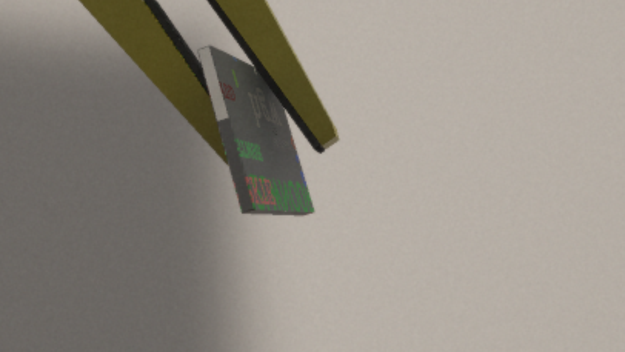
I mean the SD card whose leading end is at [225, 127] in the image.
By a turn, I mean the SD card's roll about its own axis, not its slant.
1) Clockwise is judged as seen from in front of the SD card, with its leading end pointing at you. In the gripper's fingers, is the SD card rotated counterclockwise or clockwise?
Clockwise

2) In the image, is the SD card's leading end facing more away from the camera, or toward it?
Toward

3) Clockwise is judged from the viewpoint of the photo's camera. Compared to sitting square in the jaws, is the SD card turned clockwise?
Yes
